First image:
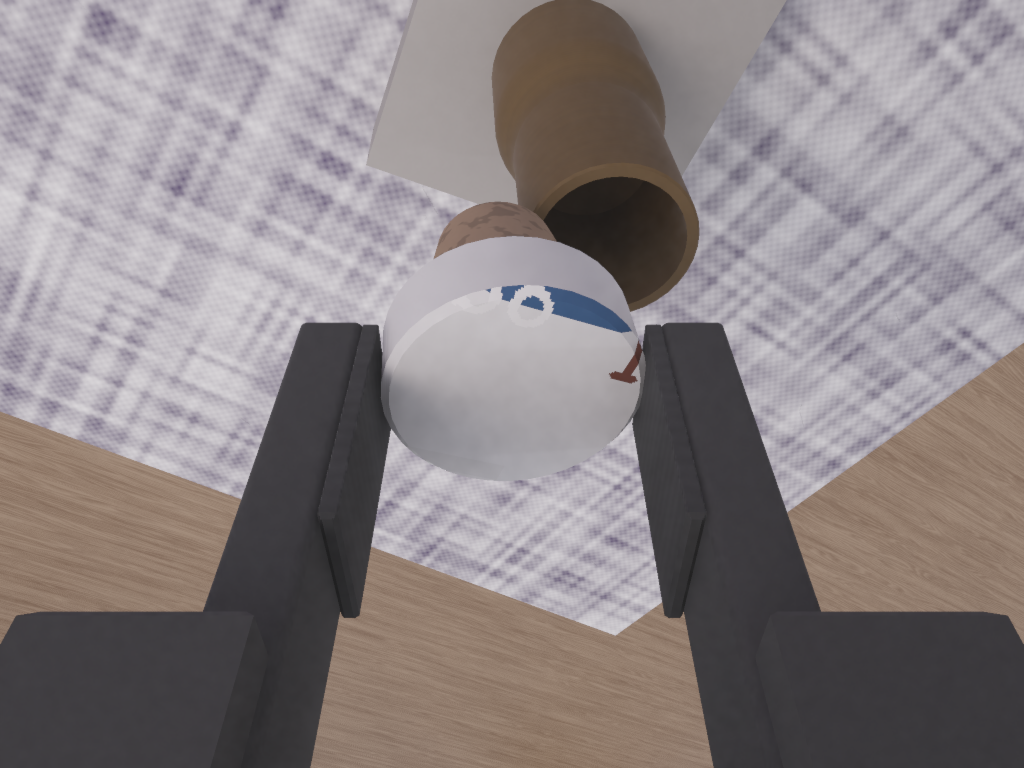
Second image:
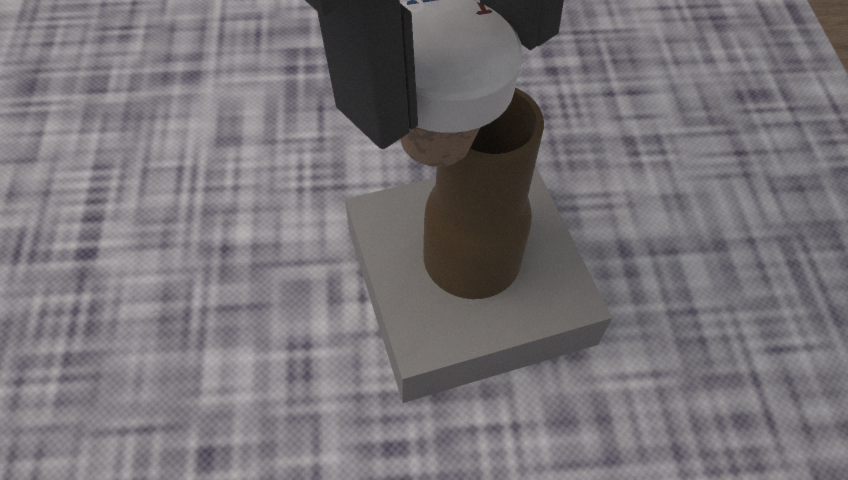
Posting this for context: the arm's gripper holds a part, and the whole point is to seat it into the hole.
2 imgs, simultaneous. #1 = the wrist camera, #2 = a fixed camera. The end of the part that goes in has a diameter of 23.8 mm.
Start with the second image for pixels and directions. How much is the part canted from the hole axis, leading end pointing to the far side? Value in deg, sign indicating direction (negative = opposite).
-1.0

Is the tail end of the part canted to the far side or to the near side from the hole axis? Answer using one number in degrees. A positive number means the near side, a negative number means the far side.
-1.0

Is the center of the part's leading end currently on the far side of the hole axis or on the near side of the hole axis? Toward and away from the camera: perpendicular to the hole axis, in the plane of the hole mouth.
Near side

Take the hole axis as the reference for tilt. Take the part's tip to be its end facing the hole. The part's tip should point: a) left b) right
b

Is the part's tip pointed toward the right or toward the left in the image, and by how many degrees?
Toward the left, 3.0°

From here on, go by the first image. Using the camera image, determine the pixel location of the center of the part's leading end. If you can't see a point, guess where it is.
[495, 253]

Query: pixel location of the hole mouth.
[611, 246]

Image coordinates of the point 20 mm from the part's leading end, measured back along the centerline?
[507, 336]

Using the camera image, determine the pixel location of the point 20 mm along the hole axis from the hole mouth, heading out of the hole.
[630, 321]

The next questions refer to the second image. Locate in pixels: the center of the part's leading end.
[435, 139]

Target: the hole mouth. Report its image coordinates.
[491, 118]

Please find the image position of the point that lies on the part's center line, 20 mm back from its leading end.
[442, 82]

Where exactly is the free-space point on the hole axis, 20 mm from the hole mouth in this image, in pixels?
[499, 64]

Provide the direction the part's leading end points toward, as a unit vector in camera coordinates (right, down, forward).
[-0.07, 0.55, 0.83]

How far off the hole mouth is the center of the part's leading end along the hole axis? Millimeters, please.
4.0 mm

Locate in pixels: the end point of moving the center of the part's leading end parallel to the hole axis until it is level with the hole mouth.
[435, 149]

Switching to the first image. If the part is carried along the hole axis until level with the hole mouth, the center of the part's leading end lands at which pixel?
[494, 240]

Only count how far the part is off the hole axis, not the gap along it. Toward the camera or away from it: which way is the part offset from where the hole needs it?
Toward
